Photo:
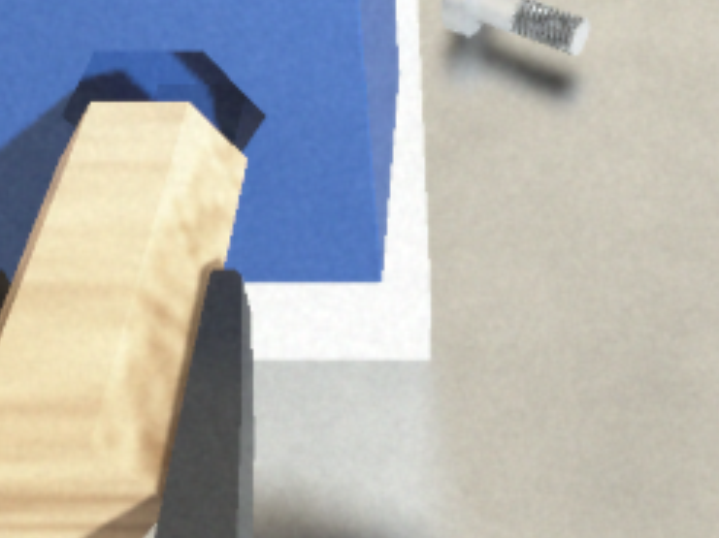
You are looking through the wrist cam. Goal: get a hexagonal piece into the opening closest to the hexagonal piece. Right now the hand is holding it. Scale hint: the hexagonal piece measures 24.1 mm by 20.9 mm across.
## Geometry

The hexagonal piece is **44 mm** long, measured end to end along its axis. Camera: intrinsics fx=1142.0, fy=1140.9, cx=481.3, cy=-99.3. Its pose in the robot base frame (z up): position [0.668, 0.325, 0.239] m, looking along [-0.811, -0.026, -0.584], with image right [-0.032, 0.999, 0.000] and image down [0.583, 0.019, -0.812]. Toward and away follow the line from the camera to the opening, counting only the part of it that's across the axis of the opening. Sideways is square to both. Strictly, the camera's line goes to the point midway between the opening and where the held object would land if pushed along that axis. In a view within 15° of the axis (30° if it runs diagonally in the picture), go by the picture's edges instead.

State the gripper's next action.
It's lined up and straight, so slide it straight in.
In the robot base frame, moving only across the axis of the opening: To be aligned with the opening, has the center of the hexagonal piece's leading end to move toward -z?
No
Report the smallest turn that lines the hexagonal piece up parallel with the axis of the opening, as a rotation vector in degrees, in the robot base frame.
[0, 0, 0]
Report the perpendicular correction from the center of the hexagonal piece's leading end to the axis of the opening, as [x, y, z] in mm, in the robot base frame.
[0.0, -0.1, 0.9]
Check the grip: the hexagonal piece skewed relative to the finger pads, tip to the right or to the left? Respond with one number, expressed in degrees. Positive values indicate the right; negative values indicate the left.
0.0
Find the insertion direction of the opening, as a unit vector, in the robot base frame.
[-1.00, -0.03, 0.00]
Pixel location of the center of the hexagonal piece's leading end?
(153, 159)
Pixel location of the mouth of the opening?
(163, 115)
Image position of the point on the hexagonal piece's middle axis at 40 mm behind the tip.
(60, 465)
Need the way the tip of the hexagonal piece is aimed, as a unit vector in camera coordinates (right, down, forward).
[0.00, -0.58, 0.81]
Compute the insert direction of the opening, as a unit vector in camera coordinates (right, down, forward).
[0.00, -0.58, 0.81]
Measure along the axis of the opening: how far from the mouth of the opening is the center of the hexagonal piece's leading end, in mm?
7 mm
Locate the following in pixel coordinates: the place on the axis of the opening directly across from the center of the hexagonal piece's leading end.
(152, 154)
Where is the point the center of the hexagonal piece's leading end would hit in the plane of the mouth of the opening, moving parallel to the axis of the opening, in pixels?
(165, 120)
